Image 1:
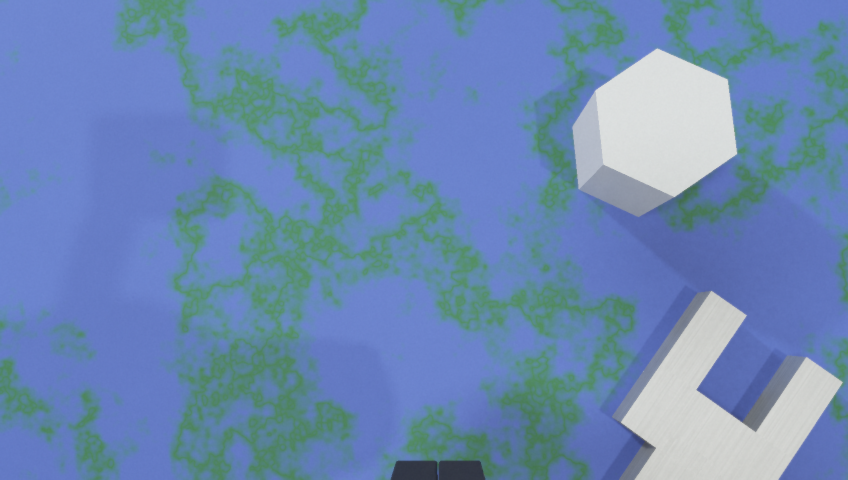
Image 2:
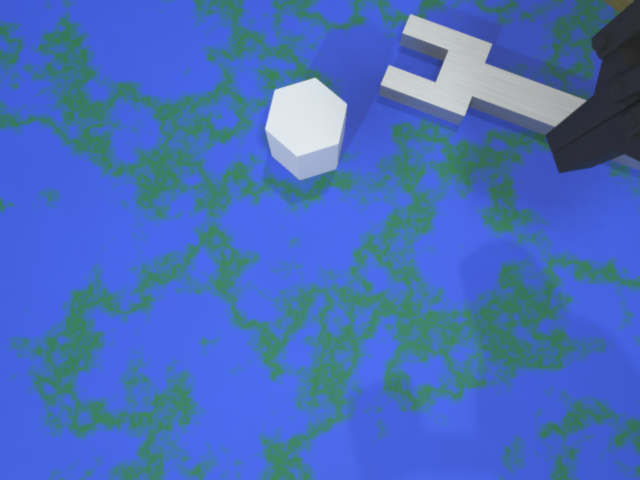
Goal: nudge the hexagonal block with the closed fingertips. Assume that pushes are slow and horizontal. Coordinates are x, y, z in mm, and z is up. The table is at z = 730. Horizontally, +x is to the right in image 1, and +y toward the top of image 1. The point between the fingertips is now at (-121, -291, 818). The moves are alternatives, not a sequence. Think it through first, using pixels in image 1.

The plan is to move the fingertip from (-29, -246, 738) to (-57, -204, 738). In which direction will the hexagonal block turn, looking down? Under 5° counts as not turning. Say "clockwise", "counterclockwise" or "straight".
Center of mass: (647, 139)
Path: (766, 269) to (659, 127)
Looking along the push, its line passes 9 mm right of the center of mass.
Pushing on the right turns it counterclockwise.
Answer: counterclockwise

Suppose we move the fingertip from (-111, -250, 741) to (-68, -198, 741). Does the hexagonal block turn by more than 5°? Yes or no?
Center of mass: (647, 139)
Path: (475, 284) to (624, 105)
Looking along the push, its line passes 11 mm left of the center of mass.
Pushing on the left turns it clockwise.
Answer: Yes
